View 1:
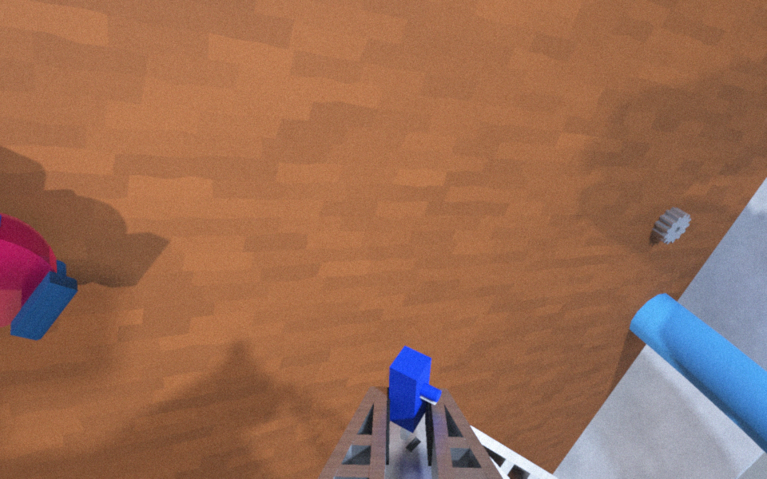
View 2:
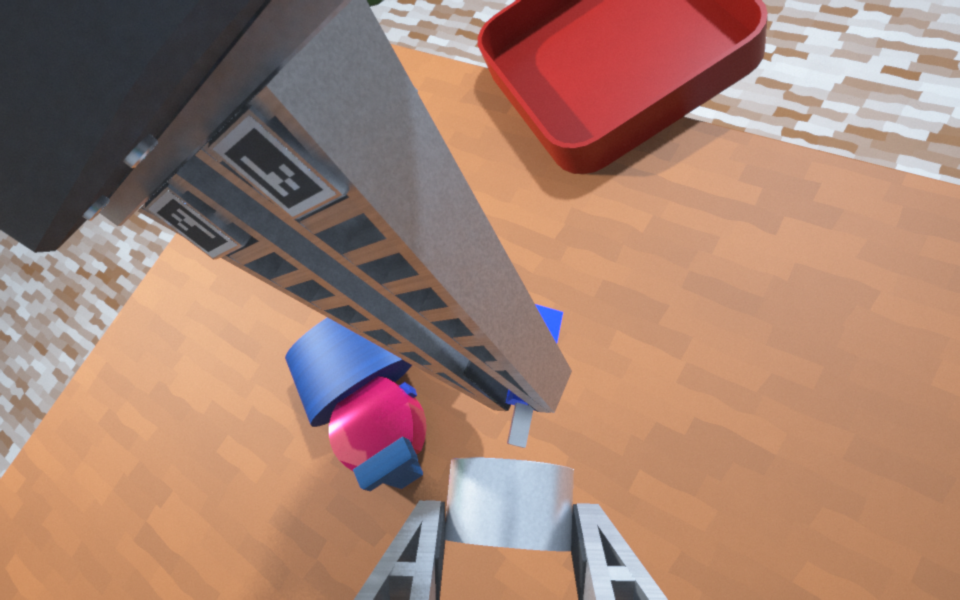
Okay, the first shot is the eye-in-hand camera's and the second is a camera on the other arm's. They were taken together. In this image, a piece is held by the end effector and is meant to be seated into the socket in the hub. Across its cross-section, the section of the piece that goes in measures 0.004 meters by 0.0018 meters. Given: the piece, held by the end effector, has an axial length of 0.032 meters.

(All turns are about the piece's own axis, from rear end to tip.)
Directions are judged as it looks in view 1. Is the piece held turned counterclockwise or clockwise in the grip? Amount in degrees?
Clockwise, 29 degrees
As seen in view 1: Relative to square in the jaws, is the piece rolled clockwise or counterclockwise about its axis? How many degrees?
Clockwise, 29 degrees
